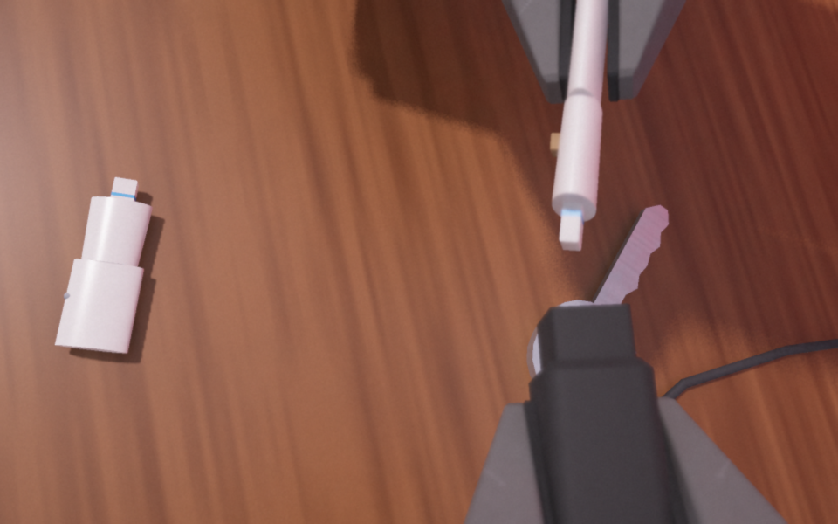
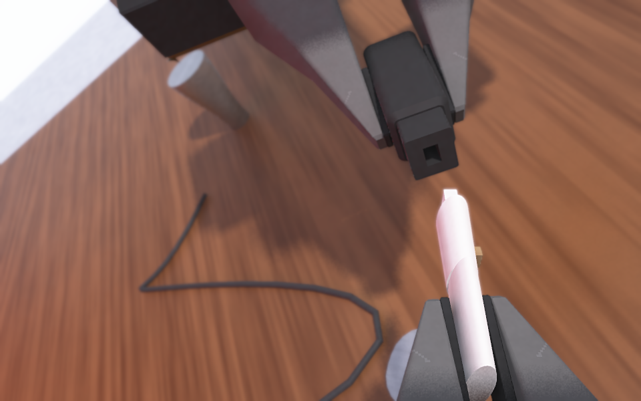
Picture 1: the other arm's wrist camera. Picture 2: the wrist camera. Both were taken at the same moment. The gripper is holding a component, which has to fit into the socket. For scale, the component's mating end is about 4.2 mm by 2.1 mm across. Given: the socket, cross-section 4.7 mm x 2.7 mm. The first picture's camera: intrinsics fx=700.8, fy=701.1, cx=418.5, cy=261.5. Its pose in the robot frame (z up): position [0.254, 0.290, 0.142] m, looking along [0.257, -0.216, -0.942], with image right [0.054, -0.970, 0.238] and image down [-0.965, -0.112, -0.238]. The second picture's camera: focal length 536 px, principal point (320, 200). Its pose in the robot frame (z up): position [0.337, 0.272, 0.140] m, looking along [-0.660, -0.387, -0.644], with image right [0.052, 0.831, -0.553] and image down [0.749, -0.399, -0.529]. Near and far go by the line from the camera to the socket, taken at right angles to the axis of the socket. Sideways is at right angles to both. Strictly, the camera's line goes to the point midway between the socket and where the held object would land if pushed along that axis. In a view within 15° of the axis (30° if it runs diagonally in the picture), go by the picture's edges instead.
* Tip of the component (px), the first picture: (570, 245)
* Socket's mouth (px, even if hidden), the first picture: (580, 315)
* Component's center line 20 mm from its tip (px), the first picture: (585, 88)
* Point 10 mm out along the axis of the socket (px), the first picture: (571, 230)
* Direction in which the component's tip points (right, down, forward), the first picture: [-0.14, 0.97, -0.20]
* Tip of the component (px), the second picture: (448, 197)
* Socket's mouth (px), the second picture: (432, 155)
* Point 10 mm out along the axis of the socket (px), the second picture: (449, 196)
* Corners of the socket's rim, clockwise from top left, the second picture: (422, 148), (437, 143), (442, 161), (427, 166)
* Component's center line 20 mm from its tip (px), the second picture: (464, 299)
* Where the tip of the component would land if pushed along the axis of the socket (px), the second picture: (433, 162)
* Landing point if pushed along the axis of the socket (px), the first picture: (577, 318)

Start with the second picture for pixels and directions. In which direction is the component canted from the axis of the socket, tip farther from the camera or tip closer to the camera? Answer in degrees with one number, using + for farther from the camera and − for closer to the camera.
5

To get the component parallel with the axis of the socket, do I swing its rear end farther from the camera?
Yes

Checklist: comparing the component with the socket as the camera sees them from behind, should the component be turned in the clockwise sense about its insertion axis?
No

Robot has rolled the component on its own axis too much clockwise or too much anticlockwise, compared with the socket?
clockwise

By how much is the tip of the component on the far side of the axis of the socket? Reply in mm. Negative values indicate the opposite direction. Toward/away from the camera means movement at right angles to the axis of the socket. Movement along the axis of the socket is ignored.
2

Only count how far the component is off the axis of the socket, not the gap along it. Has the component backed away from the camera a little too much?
Yes

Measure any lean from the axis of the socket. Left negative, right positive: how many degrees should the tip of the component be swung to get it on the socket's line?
-10°

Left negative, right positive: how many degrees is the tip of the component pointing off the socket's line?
10°

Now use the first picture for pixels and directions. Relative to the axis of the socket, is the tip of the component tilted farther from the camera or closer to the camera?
Farther

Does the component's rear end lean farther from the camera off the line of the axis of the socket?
No
